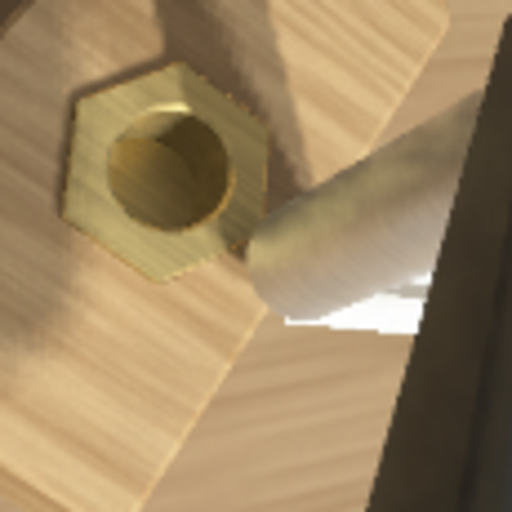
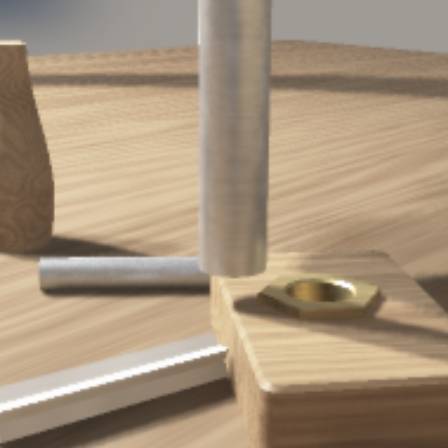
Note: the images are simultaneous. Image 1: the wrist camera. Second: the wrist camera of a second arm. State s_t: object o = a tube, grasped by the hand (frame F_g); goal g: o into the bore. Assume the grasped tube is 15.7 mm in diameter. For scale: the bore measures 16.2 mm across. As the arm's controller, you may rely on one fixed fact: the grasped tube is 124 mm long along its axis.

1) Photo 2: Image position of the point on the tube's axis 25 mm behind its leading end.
[234, 162]
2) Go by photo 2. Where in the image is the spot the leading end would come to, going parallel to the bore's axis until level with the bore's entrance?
[233, 290]
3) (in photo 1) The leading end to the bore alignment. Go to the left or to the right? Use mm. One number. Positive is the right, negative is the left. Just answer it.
-17
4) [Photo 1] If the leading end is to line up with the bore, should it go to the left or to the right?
left
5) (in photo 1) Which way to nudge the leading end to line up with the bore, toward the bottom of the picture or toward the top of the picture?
up
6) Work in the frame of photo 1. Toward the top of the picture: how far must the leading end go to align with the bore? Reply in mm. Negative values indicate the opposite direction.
11
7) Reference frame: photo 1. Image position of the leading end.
[304, 261]
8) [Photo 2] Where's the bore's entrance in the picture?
[320, 289]
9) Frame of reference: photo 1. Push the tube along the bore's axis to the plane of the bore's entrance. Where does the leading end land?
[288, 269]
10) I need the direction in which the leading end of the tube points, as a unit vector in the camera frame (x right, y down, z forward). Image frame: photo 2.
[-0.04, 0.95, 0.32]
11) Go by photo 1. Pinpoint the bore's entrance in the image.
[172, 167]
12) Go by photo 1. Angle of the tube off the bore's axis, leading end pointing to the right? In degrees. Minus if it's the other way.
0
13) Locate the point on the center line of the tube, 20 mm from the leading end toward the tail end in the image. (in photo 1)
[366, 230]
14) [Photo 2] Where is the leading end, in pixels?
[233, 267]
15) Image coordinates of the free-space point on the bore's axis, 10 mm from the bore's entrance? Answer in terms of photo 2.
[321, 249]
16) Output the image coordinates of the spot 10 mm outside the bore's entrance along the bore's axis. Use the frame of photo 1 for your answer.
[196, 149]
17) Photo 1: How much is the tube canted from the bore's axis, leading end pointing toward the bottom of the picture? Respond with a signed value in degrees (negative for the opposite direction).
0
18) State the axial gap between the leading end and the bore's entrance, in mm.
6
